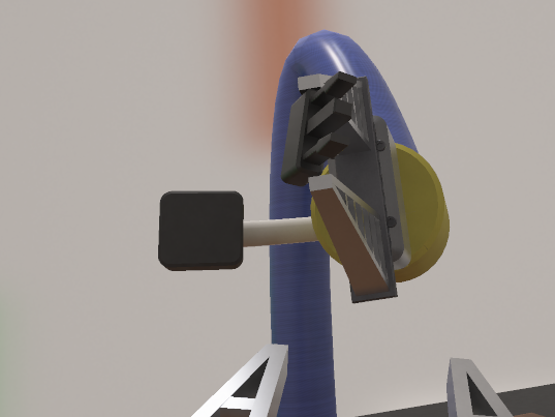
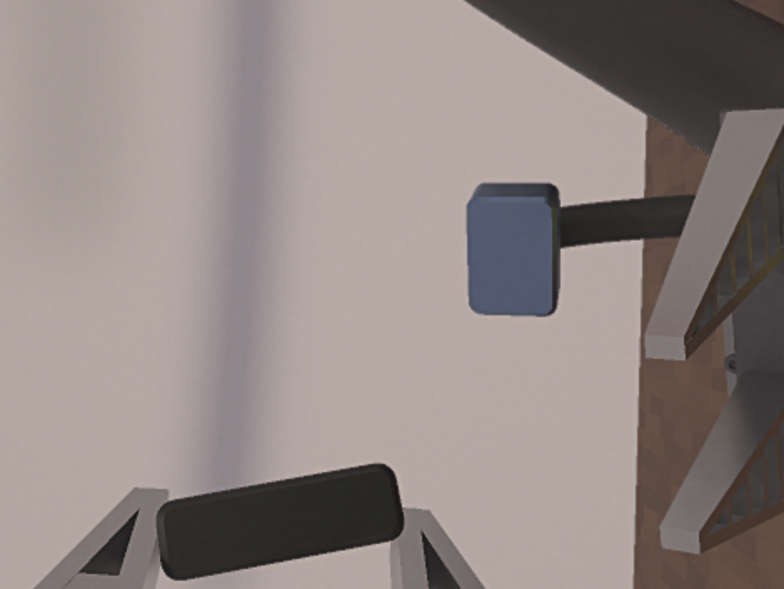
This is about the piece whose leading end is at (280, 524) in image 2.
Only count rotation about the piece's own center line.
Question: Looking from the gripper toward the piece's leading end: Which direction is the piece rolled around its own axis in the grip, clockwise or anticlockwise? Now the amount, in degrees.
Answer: anticlockwise, 14°
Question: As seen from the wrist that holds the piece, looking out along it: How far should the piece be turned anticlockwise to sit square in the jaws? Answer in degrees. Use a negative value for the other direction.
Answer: -14
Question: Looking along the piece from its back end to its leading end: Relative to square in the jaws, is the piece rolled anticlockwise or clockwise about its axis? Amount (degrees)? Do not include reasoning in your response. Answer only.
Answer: anticlockwise, 14°
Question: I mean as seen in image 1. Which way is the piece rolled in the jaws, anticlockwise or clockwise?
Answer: clockwise
